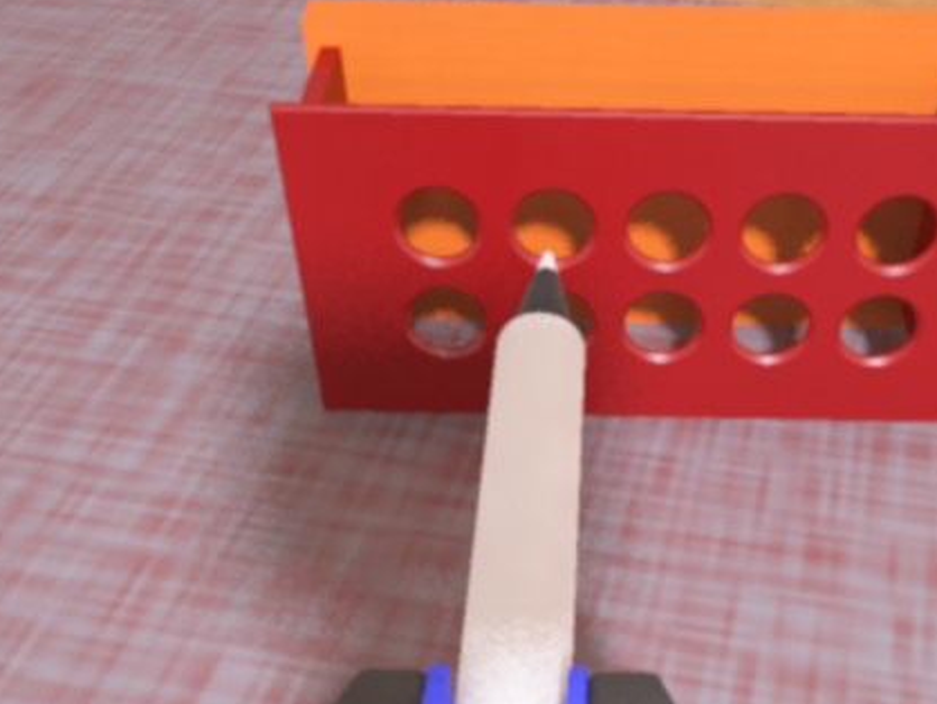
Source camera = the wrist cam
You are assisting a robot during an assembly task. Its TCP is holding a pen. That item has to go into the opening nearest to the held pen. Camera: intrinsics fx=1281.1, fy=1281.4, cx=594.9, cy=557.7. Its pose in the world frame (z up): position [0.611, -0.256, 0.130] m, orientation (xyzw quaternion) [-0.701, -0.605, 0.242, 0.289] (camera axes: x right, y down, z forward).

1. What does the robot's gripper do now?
Move the pen 2.5 mm away from the viewer. Then guide it straight in.
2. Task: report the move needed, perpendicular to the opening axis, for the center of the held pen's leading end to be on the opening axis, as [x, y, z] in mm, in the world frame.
[0.0, 0.2, -2.5]
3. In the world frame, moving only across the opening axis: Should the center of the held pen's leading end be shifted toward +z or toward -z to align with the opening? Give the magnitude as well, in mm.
-z, 2.5 mm
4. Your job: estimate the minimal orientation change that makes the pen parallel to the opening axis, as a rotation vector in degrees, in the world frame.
[0, 0, 0]
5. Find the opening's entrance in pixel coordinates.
(552, 229)
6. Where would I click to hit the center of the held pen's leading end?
(548, 255)
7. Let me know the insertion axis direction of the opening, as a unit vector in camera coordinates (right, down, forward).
[0.02, -0.71, 0.70]
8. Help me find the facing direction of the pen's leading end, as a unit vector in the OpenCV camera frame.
[0.02, -0.71, 0.70]
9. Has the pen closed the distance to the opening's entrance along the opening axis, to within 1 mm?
no
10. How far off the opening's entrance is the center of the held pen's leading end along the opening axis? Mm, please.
10.6 mm
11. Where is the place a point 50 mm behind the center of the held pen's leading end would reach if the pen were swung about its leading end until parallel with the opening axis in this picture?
(527, 515)
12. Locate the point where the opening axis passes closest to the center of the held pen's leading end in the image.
(549, 271)
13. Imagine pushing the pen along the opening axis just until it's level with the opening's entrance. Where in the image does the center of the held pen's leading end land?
(551, 213)
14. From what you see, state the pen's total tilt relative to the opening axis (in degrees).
0°
